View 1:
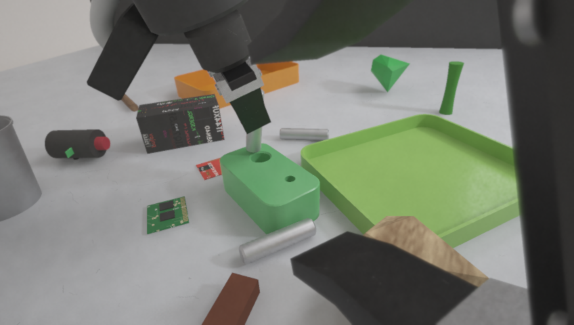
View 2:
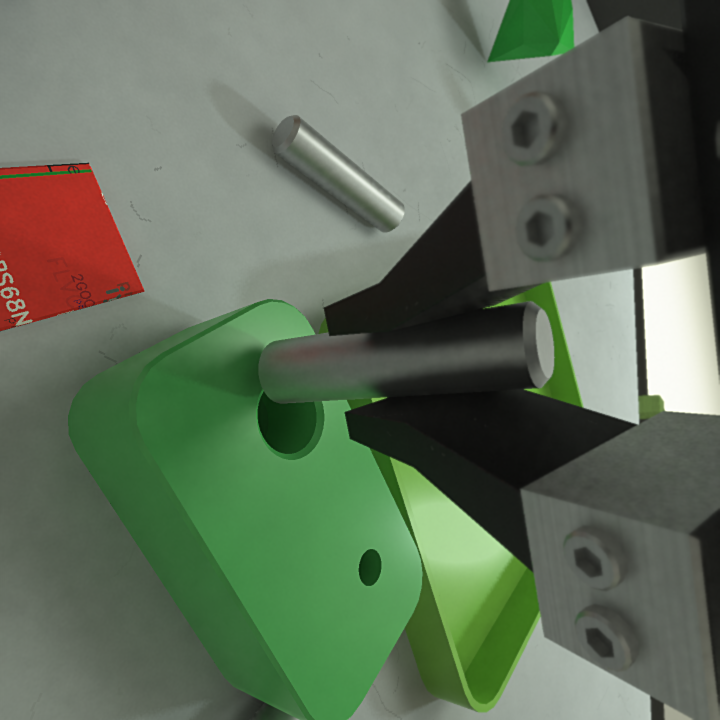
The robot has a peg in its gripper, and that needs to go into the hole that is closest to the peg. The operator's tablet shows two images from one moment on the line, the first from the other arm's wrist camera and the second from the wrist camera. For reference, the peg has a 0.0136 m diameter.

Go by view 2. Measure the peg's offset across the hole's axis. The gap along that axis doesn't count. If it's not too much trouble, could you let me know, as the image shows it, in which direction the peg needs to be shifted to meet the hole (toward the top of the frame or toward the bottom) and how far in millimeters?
Toward the bottom of the frame, 9.9 mm
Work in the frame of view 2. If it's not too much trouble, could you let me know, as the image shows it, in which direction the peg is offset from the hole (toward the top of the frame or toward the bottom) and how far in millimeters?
Toward the top of the frame, 9.9 mm
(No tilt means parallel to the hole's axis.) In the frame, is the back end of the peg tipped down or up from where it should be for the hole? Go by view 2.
down
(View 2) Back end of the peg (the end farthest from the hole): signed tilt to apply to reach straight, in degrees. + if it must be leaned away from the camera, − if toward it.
-7.7°
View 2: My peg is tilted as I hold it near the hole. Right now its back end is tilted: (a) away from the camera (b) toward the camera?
a
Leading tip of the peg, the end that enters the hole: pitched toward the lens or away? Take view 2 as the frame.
Toward the lens
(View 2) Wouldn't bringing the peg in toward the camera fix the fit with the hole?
No
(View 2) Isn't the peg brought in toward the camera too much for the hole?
Yes
